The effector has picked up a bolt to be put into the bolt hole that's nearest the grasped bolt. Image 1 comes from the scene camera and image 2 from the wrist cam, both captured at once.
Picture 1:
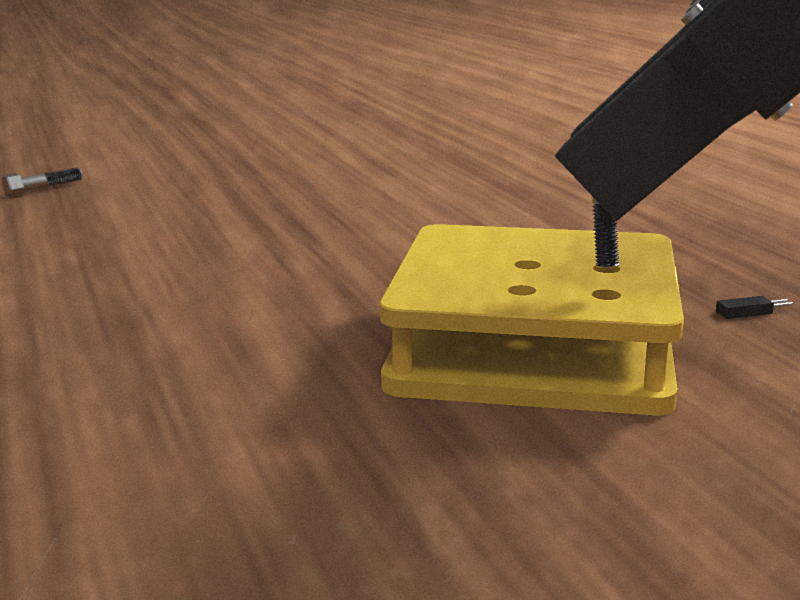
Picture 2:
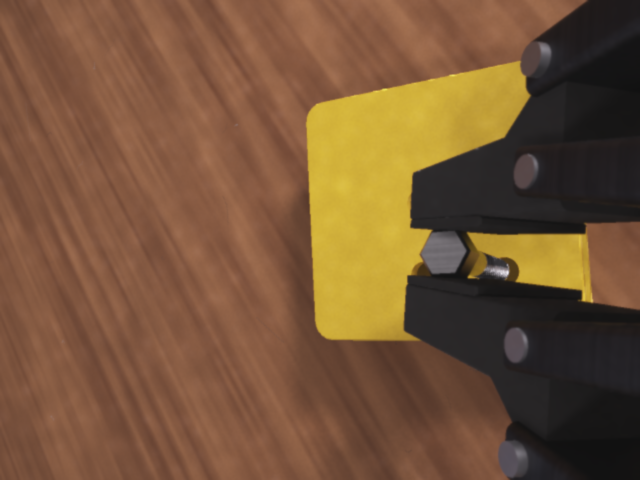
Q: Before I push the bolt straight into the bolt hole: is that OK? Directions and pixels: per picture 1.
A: No. Swing the bolt's rear end 6 deg right and 7 deg to the near side, pivoting on its tip. Then push it straight in.
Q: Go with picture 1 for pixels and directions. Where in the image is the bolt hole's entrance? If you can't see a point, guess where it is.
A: [606, 294]
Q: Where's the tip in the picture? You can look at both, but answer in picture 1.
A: [607, 265]
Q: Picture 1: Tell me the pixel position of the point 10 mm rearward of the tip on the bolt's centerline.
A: [605, 225]
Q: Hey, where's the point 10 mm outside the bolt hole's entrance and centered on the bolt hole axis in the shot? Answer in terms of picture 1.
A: [608, 256]
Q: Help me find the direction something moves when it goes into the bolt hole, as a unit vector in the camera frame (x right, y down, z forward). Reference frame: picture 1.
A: [0.02, 0.93, 0.37]
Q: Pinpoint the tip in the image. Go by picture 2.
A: [497, 271]
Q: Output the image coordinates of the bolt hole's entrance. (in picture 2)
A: [504, 271]
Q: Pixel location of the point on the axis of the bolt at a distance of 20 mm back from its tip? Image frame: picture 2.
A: [466, 260]
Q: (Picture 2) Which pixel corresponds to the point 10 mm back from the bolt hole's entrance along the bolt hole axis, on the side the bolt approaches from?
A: [495, 271]
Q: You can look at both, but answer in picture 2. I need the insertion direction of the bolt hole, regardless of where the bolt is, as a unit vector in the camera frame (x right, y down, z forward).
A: [0.47, 0.04, 0.88]
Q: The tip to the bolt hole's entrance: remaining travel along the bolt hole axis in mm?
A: 8 mm
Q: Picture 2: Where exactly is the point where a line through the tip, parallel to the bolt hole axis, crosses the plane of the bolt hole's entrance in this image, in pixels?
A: [503, 270]
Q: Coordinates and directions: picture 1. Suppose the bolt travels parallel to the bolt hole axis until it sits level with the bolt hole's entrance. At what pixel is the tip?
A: [605, 294]
